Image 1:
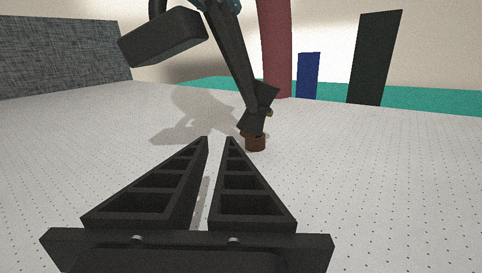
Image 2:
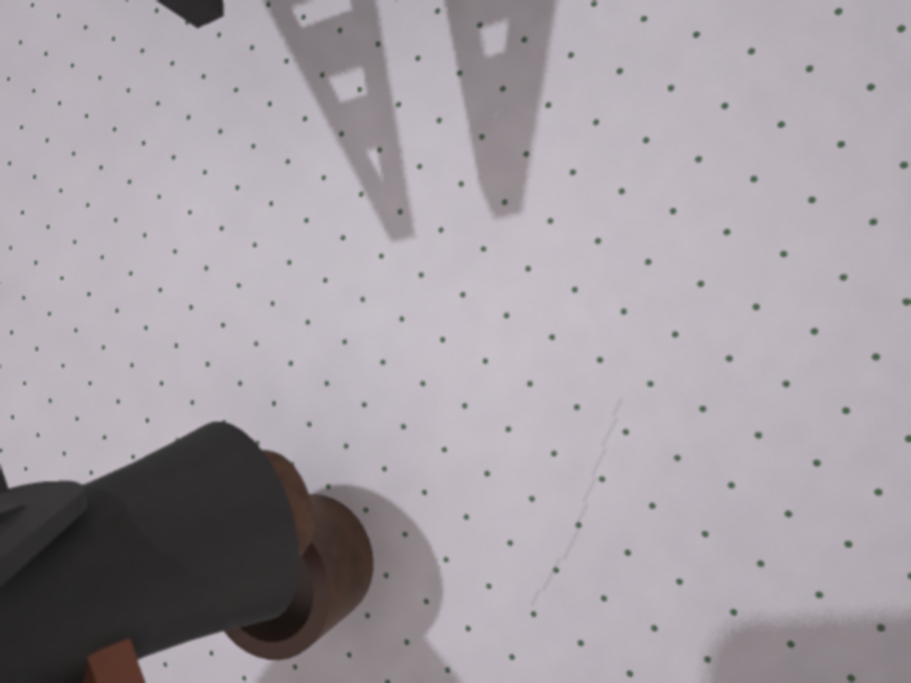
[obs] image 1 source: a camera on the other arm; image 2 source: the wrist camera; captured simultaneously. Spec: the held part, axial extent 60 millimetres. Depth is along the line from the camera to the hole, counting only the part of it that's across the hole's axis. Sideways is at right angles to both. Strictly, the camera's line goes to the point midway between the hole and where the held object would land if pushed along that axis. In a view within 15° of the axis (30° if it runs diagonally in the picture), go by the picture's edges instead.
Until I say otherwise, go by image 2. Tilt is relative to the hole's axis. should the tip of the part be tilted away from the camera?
yes
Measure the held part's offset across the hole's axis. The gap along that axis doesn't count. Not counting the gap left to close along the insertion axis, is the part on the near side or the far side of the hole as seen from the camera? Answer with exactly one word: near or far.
near
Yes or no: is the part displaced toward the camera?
Yes
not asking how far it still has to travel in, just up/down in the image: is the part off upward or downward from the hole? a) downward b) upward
b
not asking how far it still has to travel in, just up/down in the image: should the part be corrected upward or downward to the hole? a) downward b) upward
a
